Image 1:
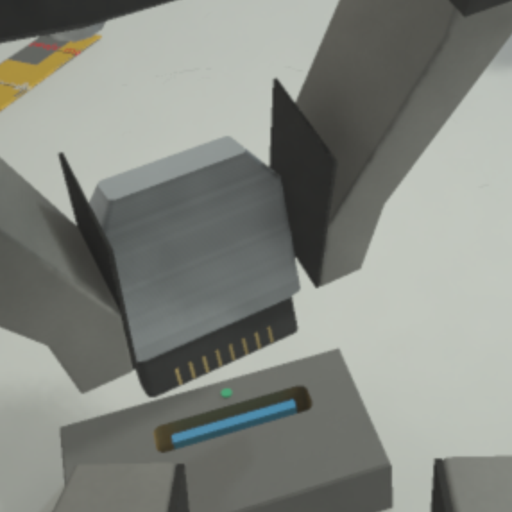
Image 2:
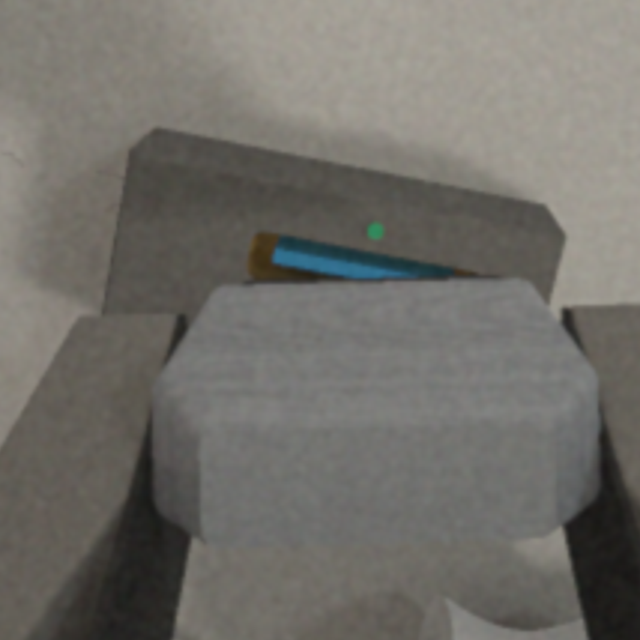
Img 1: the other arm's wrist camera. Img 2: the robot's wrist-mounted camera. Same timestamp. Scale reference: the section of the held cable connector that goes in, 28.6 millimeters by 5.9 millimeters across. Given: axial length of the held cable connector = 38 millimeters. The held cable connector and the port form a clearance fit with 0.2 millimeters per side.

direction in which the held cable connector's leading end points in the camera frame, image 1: [0.13, 0.84, 0.53]

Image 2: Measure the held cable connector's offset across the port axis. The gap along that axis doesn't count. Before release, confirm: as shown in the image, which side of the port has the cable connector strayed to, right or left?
Right
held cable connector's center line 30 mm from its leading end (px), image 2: (377, 430)
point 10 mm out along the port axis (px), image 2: (365, 310)
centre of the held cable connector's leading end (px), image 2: (372, 304)
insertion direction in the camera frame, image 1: [0.07, 0.77, 0.63]

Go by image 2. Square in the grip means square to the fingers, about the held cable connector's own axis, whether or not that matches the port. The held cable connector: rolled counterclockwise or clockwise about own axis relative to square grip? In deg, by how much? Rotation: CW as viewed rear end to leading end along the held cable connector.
0.0 degrees
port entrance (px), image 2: (365, 275)
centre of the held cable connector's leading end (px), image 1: (221, 356)

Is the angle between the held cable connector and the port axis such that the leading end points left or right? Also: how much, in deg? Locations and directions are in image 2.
left, 0.4 degrees

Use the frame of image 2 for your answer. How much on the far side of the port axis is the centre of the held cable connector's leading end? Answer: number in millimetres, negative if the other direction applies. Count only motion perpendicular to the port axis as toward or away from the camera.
-2.4

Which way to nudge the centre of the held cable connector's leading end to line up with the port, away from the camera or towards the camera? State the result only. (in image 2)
away
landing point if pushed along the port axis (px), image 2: (372, 256)

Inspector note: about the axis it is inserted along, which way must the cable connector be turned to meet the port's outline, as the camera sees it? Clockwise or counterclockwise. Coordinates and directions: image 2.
clockwise
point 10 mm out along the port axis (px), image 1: (225, 381)
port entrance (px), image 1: (233, 418)
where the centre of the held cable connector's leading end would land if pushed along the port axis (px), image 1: (232, 407)

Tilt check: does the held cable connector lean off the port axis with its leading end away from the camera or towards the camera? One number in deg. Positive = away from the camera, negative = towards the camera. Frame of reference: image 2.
7.7

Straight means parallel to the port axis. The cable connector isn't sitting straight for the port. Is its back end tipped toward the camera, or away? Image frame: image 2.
Toward
